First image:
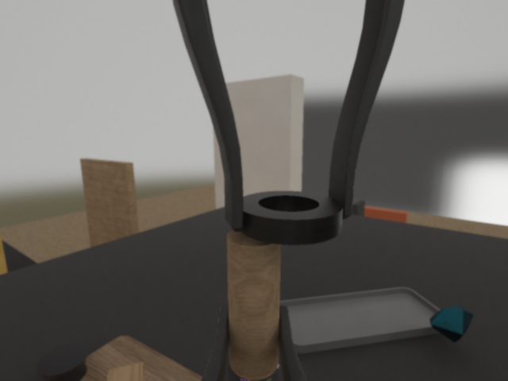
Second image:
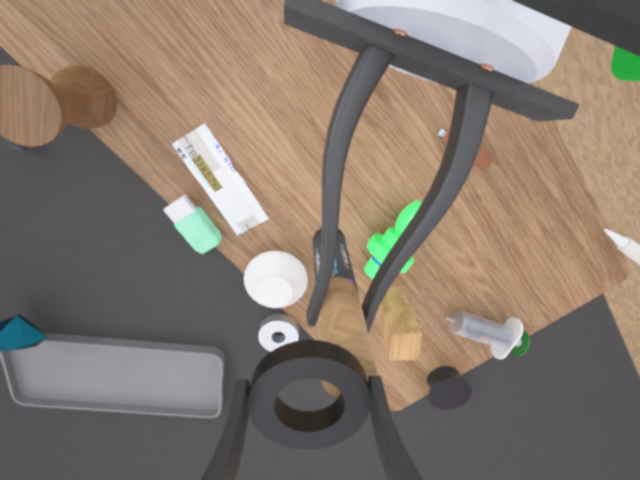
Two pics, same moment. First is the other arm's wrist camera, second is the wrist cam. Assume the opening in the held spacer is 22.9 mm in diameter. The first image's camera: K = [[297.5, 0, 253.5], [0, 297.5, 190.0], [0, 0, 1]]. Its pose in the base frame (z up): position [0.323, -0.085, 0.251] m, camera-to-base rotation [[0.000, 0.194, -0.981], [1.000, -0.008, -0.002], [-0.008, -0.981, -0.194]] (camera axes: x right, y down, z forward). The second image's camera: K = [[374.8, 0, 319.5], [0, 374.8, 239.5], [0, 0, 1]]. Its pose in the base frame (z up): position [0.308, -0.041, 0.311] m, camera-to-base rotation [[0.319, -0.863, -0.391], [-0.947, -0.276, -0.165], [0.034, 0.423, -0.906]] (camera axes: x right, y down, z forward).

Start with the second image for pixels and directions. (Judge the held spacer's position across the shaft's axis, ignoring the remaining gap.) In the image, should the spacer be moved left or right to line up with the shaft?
Right
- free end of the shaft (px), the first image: x=254, y=235
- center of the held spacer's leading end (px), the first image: x=287, y=224
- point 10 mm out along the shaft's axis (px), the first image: x=254, y=209
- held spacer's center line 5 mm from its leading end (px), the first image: x=288, y=212
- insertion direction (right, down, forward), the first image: [0.00, 0.97, 0.23]
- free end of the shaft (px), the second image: x=349, y=377
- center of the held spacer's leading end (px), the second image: x=309, y=386
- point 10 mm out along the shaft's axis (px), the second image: x=353, y=400
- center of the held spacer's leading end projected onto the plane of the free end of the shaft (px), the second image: x=309, y=381
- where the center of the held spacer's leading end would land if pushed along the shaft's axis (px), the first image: x=287, y=229
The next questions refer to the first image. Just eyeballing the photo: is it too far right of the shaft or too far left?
It's too far right.
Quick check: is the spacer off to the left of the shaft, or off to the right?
It's off to the right.
